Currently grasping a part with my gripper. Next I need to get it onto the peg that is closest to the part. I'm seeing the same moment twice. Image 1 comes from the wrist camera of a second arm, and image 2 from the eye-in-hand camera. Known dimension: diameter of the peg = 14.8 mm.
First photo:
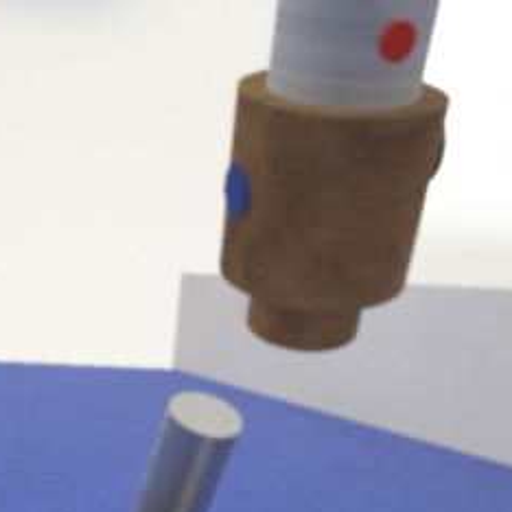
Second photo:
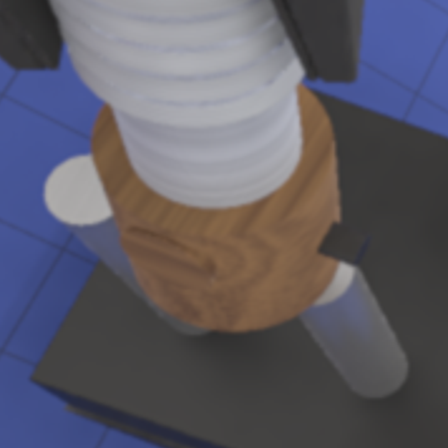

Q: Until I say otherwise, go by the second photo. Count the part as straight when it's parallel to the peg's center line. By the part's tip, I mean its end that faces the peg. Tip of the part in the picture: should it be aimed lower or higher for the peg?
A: higher
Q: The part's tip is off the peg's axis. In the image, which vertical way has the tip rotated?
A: Down
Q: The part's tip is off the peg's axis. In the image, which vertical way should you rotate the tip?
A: Up
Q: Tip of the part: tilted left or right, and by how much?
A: Left by 8°
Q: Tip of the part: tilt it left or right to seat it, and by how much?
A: Right by 8°
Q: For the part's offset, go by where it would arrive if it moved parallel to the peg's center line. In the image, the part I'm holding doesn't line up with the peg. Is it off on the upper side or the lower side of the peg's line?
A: lower
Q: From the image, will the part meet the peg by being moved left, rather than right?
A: No
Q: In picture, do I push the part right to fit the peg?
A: Yes
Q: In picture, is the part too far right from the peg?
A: No
